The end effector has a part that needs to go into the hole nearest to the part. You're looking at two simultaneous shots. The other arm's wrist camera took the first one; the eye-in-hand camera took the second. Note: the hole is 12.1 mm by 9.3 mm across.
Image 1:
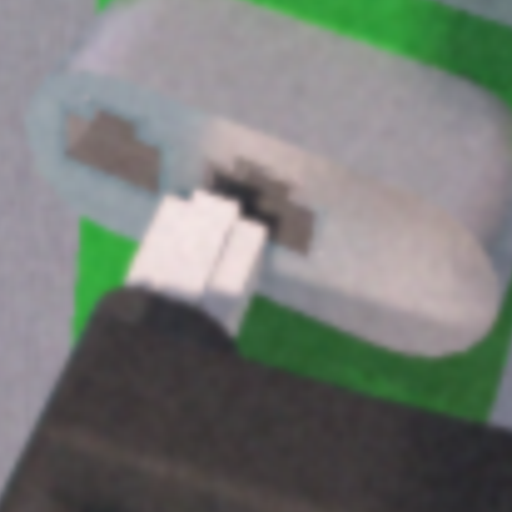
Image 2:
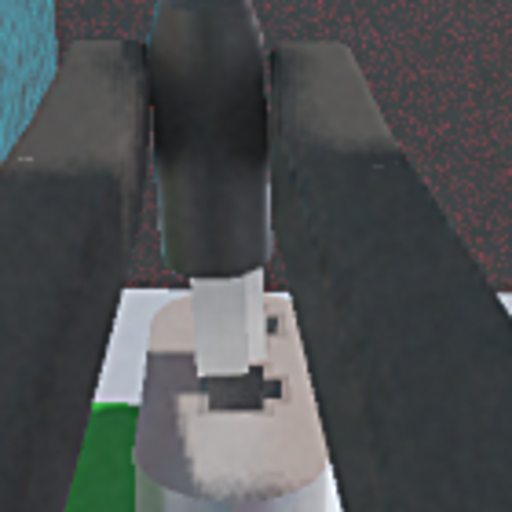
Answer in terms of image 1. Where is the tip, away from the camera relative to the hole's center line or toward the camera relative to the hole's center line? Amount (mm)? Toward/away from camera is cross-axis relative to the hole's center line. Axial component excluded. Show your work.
Image 1: tip at (215, 230), hole at (261, 213)
Image 2: tip at (223, 351), hole at (236, 388)
Let g be the gap along the axis, d the offset away from image 1's camera, and s the offset to the right in image 1
s ≈ -3.4 mm
In image 1 it looks 4.2 mm out along the axis: 0.73 g + 0.68 d + 0.01 s = 4.2
In image 2 it looks -1.8 mm across the axis (right is positive): -0.97 d - 0.26 s = -1.8
Solving: g = 3.2 mm, d = 2.8 mm
Answer: Away, 2.8 mm

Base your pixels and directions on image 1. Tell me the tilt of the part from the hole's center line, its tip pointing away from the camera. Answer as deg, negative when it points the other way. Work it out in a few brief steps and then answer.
Tip at (215, 230)
10 mm back along its center line: (184, 299)
If it were straight, that would be at (177, 291)
The difference has a component of 2.5 px away from the camera
At about 6.16 px/mm, that's 2.5 / 6.16 = 0.4 mm
Its rear end leans asin(0.4 / 10) = 2° that way, so its tip points toward the camera
Answer: -2

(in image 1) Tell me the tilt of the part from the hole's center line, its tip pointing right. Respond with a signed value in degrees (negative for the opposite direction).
-6
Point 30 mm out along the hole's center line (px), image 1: (145, 415)
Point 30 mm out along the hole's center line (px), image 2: (241, 169)
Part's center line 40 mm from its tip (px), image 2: (206, 63)
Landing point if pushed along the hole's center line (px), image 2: (222, 373)
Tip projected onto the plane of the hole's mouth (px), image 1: (226, 211)
